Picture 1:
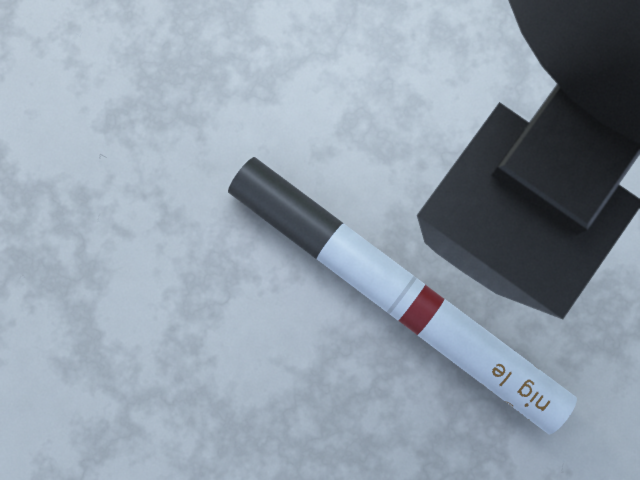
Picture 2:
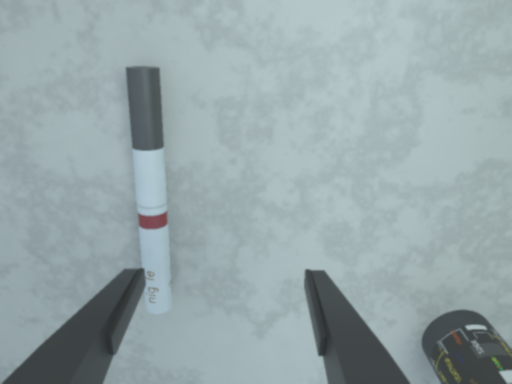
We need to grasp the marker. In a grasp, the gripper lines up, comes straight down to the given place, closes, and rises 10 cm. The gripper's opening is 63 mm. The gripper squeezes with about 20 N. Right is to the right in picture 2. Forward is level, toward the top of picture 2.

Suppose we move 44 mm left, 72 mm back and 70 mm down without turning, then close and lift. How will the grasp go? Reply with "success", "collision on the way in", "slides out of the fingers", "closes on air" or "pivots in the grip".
closes on air

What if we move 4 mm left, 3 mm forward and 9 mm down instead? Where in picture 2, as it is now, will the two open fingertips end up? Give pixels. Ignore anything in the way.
[141, 258] and [293, 259]

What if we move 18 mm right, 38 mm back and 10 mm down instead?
[198, 334] and [336, 335]

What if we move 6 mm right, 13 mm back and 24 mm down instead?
[173, 271] and [308, 272]

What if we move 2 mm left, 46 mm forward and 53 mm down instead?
[158, 132] and [289, 134]

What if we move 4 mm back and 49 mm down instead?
[170, 230] and [292, 231]

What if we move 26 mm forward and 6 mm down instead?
[143, 209] and [305, 211]

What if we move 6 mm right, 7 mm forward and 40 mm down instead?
[177, 218] and [307, 219]
